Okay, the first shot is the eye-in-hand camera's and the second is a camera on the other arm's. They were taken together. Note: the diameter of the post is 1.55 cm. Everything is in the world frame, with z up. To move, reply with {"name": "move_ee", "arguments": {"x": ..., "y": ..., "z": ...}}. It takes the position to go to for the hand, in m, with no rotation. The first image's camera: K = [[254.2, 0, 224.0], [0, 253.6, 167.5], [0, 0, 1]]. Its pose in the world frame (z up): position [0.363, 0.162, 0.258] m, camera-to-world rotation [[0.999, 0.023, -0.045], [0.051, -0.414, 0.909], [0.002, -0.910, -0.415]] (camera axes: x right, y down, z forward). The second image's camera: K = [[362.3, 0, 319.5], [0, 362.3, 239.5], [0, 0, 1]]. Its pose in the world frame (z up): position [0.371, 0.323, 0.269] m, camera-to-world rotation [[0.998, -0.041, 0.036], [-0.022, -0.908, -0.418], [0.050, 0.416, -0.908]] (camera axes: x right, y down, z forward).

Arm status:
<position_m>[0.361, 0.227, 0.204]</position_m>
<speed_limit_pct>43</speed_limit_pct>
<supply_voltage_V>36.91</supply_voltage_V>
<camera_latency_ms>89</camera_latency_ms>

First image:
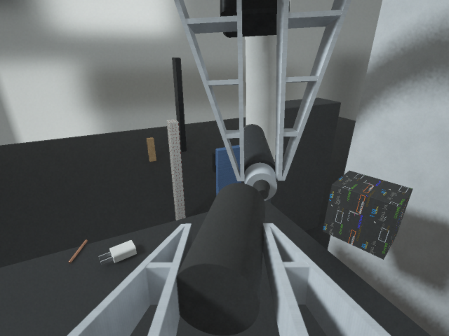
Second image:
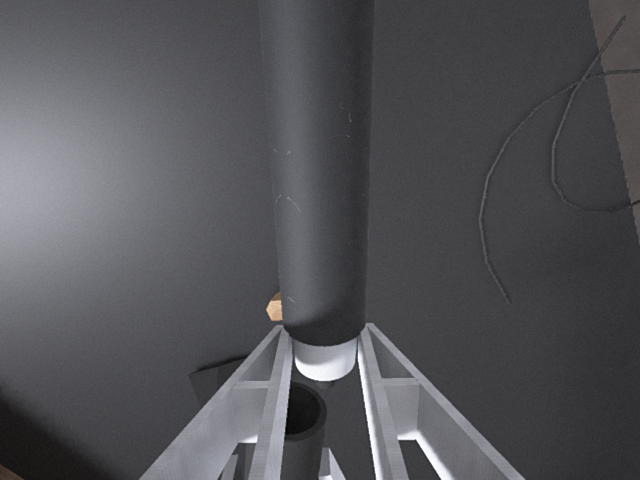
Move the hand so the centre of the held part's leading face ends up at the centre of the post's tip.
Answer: {"name": "move_ee", "arguments": {"x": 0.371, "y": 0.236, "z": 0.204}}

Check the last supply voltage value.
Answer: 36.91 V

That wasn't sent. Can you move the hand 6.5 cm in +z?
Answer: {"name": "move_ee", "arguments": {"x": 0.361, "y": 0.227, "z": 0.269}}
